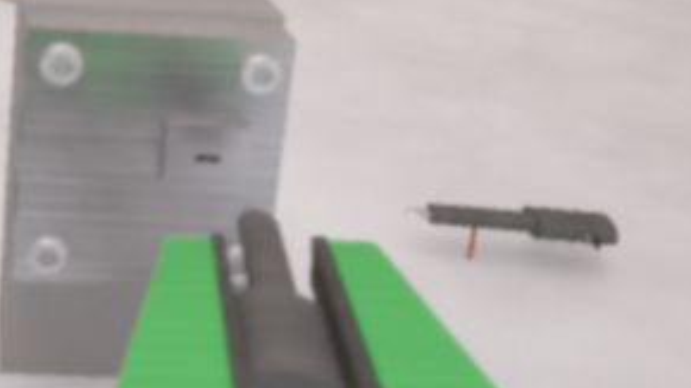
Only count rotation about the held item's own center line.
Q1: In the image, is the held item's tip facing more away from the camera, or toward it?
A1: away
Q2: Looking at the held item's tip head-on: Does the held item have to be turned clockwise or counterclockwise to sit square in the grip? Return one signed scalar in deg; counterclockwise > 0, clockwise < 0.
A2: -11.7
